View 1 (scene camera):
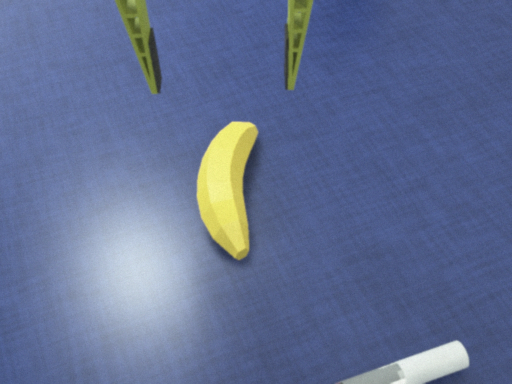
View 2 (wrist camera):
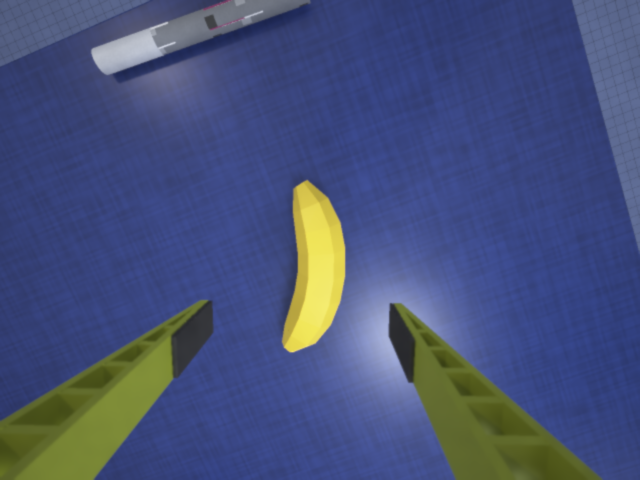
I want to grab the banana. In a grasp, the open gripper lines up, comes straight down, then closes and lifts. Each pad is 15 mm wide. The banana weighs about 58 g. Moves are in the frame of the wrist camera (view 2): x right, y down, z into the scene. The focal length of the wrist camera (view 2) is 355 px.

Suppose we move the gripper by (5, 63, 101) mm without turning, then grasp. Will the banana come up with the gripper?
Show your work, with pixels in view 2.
Open fingertips: (262, 373) and (367, 375)
Their height above the table: 13 mm
Way in: clear.
Between the pads: nothing. They close 11 mm to the side of it.
Answer: No.
